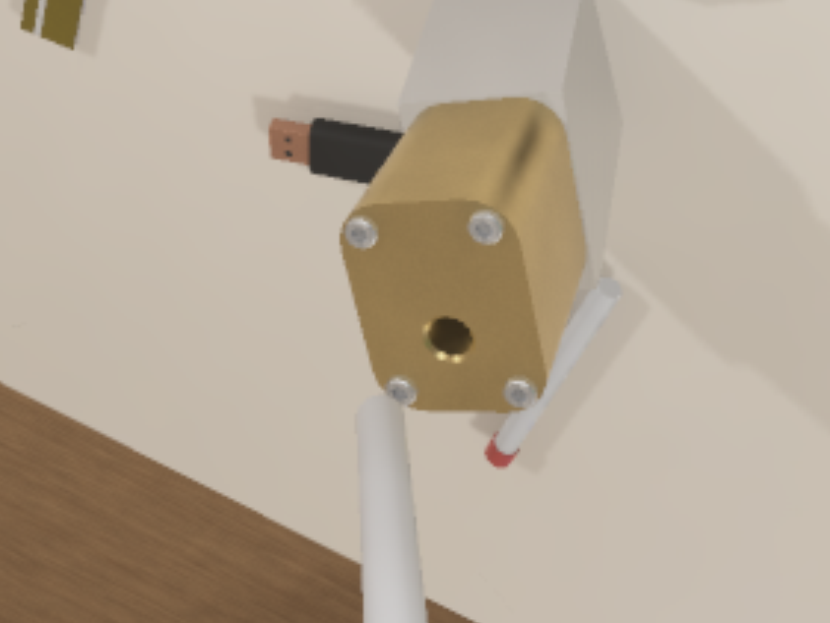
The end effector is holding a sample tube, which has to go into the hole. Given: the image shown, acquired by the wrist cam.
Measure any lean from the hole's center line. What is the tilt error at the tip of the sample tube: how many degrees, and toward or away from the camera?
15.8° away from the camera
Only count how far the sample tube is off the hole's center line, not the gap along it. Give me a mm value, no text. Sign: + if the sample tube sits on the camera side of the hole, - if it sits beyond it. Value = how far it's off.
5.1
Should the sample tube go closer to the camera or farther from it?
Farther
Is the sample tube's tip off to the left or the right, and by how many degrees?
The left, 15.2°
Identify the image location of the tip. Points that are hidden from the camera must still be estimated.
(380, 414)
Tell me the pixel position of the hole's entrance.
(449, 339)
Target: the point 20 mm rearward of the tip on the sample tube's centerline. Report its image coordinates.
(385, 480)
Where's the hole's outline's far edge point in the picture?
(441, 355)
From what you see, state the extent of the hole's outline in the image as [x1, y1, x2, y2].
[427, 320, 471, 358]
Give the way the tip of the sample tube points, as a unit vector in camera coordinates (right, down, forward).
[0.00, -0.31, 0.95]
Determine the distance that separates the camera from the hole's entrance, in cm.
24.4 cm
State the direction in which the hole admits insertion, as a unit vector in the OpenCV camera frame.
[0.34, -0.43, 0.83]
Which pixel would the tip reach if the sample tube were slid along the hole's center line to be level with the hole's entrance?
(432, 307)
